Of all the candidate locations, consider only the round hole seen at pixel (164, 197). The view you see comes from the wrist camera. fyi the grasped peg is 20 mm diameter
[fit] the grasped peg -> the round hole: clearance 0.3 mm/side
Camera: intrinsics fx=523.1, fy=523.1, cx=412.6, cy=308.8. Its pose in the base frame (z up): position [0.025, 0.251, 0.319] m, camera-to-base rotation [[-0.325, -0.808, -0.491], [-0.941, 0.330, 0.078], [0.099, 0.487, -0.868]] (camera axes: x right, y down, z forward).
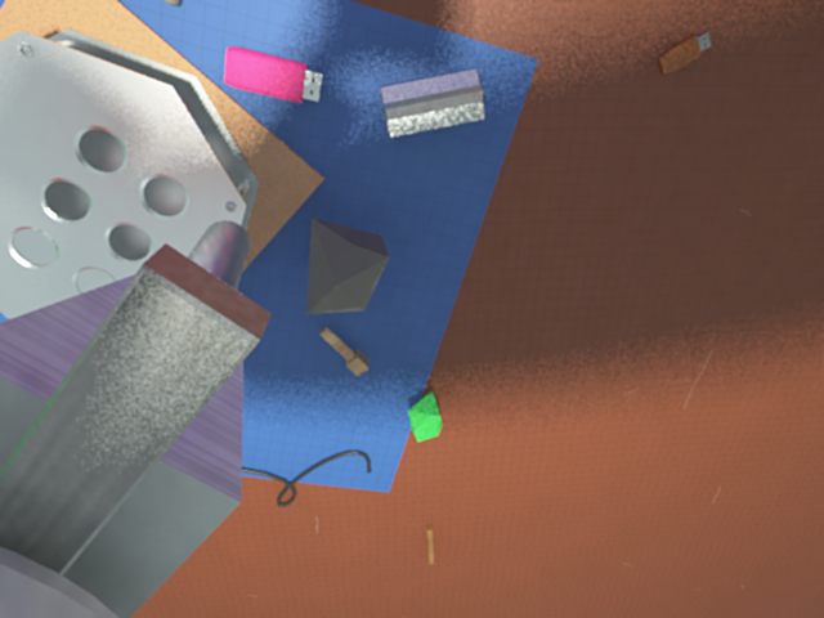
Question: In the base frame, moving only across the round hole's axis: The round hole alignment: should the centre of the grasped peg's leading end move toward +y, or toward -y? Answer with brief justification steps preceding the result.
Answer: Move to the right ≈ -39.3 mm, along [-0.33, -0.95, 0.00]
Move toward the bottom of the picture ≈ -7.6 mm, along [-0.95, 0.33, 0.00]
y: -39.3 × -0.95 + -7.6 × 0.33 = 34.8 mm
Answer: +y

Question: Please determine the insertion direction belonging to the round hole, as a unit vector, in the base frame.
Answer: [0.00, 0.00, -1.00]

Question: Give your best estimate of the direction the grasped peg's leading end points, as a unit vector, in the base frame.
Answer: [-0.09, 0.14, -0.99]

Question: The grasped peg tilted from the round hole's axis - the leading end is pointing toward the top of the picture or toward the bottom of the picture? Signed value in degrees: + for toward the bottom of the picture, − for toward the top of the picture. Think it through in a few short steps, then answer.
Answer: Leading end at [227, 242]
30 mm back along its center line: [217, 261]
If it were straight, that would be at [211, 271]
The difference has a component of 8.9 px toward the top of the picture
At about 2.35 px/mm, that's 8.9 / 2.35 = 3.8 mm
Its rear end leans asin(3.8 / 30) = 7° that way, so its leading end points toward the bottom of the picture
Answer: 7

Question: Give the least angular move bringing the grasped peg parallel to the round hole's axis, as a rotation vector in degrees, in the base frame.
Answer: [-8, -5, 0]

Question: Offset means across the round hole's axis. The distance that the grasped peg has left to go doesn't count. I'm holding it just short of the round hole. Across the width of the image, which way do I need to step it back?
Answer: To the left.

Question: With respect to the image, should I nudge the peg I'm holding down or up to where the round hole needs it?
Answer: up

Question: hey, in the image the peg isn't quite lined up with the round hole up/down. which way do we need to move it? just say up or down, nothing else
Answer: up

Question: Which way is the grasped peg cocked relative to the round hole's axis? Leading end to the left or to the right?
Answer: left

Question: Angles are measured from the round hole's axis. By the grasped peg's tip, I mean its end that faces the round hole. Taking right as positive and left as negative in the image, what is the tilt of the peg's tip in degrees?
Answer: -6°
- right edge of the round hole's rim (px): [185, 196]
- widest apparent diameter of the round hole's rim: 45 px
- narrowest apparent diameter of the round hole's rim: 36 px
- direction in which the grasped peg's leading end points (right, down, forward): [-0.20, -0.36, 0.91]
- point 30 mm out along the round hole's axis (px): [143, 217]
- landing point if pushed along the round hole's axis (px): [245, 209]
